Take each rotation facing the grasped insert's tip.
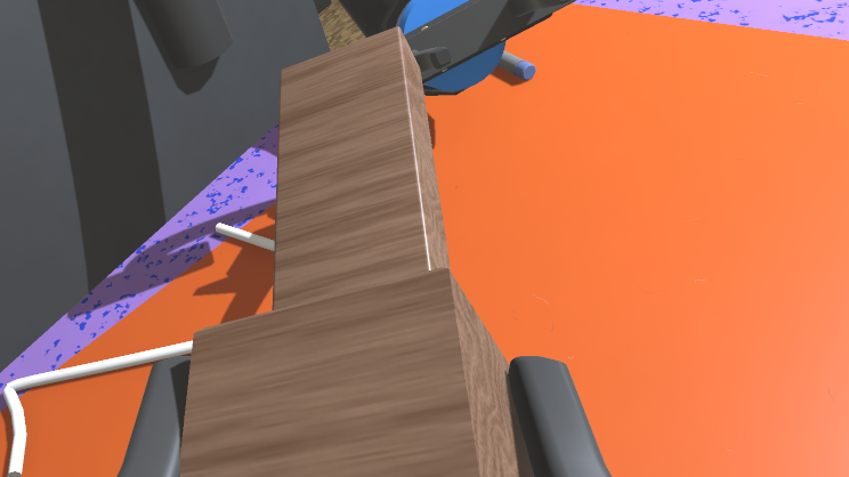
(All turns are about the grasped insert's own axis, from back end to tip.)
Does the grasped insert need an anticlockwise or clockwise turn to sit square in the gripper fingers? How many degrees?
anticlockwise, 25°
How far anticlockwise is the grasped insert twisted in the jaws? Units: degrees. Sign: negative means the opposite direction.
-25
